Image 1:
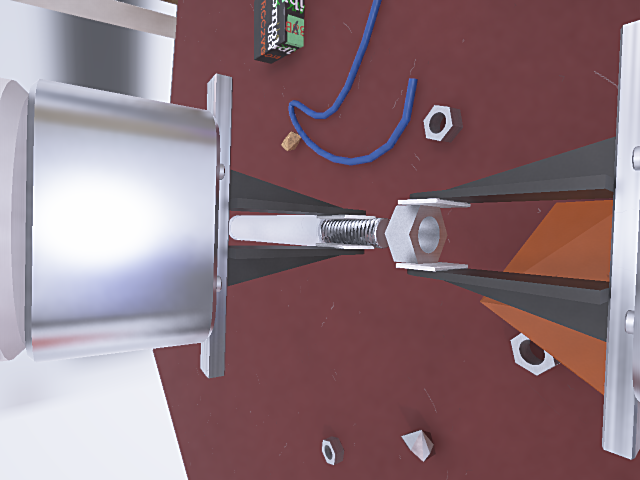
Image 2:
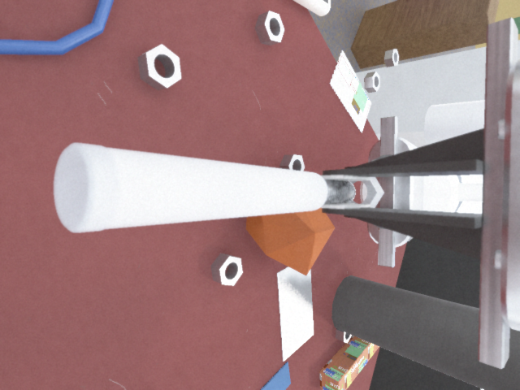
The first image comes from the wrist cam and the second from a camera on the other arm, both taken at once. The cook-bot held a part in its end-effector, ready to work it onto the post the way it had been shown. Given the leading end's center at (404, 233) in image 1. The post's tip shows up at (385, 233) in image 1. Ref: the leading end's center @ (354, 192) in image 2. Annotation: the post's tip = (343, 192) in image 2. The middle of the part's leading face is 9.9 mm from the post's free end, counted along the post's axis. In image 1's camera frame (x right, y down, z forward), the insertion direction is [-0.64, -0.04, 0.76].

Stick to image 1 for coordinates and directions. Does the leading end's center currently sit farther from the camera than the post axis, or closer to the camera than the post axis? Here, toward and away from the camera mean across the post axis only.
closer

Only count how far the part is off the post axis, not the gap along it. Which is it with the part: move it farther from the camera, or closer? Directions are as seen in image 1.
Move it farther from the camera, 1.5 mm.
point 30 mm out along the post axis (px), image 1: (458, 236)
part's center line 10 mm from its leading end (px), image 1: (428, 234)
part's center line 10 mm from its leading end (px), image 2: (361, 192)
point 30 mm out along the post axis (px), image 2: (365, 192)
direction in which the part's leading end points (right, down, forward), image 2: [-0.61, 0.00, -0.79]
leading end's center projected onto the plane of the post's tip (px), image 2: (346, 192)
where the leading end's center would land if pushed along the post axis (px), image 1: (383, 233)
